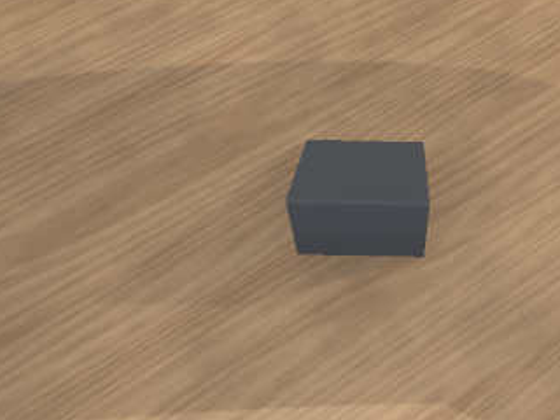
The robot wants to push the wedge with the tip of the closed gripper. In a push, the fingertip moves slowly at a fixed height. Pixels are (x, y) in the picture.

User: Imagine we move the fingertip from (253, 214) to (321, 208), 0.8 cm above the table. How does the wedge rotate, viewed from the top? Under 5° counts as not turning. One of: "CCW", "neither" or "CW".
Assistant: neither
